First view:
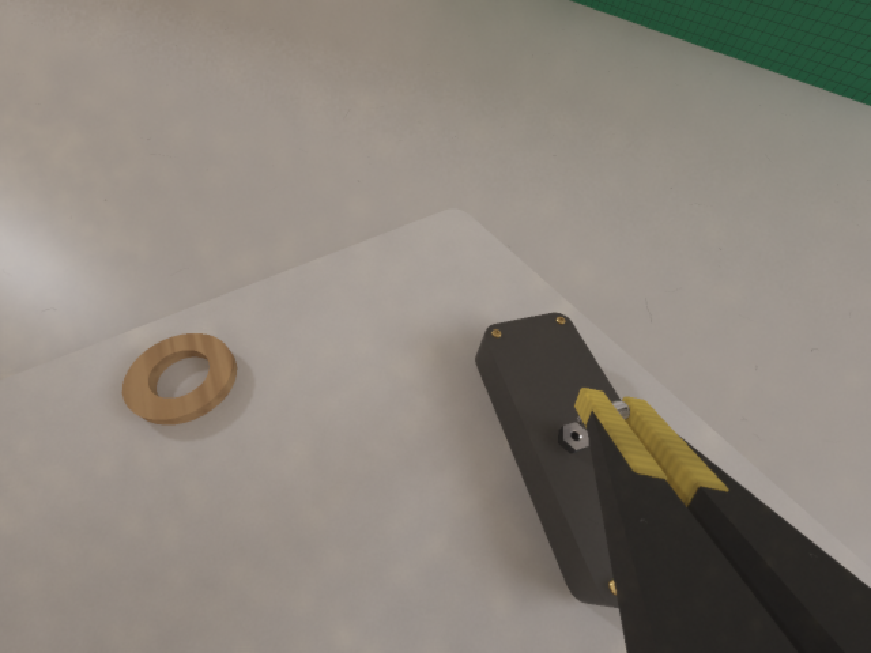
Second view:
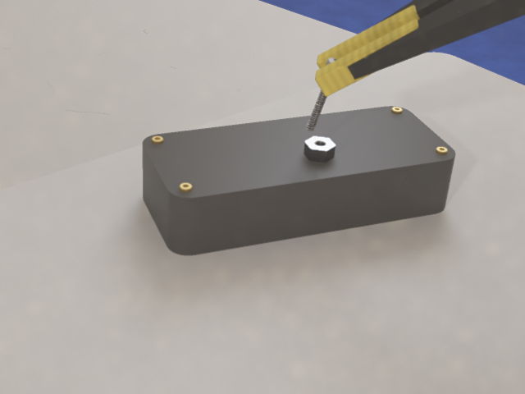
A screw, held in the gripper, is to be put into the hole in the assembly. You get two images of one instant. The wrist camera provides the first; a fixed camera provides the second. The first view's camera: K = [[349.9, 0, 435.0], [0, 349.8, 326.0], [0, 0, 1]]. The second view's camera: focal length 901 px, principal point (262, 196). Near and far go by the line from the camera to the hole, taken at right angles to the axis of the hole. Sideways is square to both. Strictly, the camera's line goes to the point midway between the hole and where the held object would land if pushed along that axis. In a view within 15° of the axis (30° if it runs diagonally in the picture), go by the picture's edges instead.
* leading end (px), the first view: (581, 420)
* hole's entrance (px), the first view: (575, 435)
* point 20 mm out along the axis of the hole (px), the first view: (603, 415)
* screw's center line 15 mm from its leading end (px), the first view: (602, 415)
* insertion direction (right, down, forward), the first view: [-0.10, 0.57, 0.81]
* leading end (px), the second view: (309, 129)
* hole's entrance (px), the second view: (320, 143)
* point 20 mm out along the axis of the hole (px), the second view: (325, 89)
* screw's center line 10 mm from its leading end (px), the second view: (319, 104)
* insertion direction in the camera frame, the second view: [-0.06, 0.85, 0.52]
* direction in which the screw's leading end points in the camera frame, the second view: [-0.30, 0.80, 0.52]
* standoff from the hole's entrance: 4.8 mm
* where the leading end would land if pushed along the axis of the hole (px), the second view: (308, 142)
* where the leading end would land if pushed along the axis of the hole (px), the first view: (575, 425)
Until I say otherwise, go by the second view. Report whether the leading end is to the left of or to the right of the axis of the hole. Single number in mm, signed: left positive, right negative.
+4.0
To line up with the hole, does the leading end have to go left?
no
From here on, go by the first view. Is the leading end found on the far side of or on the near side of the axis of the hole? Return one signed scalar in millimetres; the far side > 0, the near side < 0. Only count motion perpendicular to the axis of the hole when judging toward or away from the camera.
+2.7
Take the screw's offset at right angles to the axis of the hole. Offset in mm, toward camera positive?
-2.7 mm
